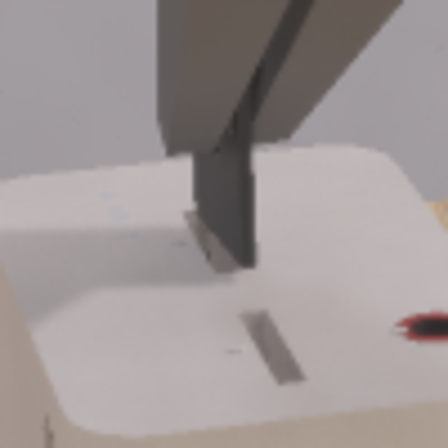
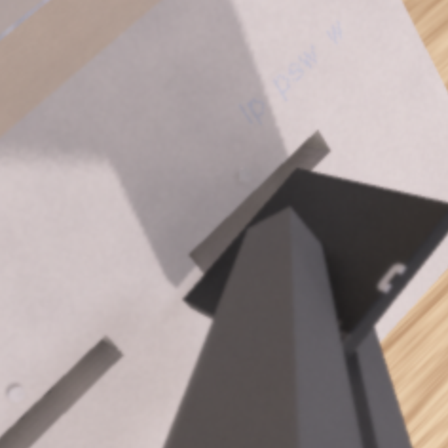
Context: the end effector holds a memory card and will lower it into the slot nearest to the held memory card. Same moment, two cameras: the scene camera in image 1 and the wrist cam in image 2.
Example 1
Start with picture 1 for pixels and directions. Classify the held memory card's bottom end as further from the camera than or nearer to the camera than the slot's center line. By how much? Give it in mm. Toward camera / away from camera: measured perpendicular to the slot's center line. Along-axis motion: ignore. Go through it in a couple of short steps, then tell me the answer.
Picture 1: leading end at [225, 240], slot at [211, 240]
Picture 2: leading end at [244, 236], slot at [262, 200]
Let g be the gap along the axis, d the offset away from picture 1's camera, and s the offset to the right in picture 1
s ≈ 1.9 mm
In picture 1 it looks 0.0 mm out along the axis: 0.94 g + 0.35 d = 0.0
In picture 2 it looks 5.3 mm across the axis (down is positive): -0.71 d + 0.7 s = 5.3
Solving: g = 2.1 mm, d = -5.6 mm
So: 5.6 mm nearer
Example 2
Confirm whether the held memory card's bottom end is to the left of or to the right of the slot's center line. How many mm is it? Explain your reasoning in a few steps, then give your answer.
Leading end at [225, 240], slot at [211, 240]
Gap along the axis ≈ 2.1 mm
Pushed straight in, it lands at [225, 254]
Its miss has a component of 13.6 px to the right
Scale that way ≈ 7.15 px/mm
Offset = 13.6 / 7.15 = 1.9 mm
So: 1.9 mm right
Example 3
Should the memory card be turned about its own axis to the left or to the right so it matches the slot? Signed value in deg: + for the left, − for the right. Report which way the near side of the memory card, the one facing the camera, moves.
5
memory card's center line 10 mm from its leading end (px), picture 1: [222, 172]
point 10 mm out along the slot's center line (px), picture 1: [209, 173]
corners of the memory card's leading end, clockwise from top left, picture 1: [194, 213], [208, 211], [257, 267], [242, 270]
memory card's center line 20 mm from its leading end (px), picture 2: [330, 267]
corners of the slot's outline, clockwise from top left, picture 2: [188, 254], [317, 129], [331, 150], [204, 275]
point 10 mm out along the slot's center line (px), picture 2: [302, 212]
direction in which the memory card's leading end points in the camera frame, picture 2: [-0.56, -0.22, 0.80]
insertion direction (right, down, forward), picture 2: [-0.56, -0.22, 0.80]
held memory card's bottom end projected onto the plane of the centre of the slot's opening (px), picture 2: [236, 233]
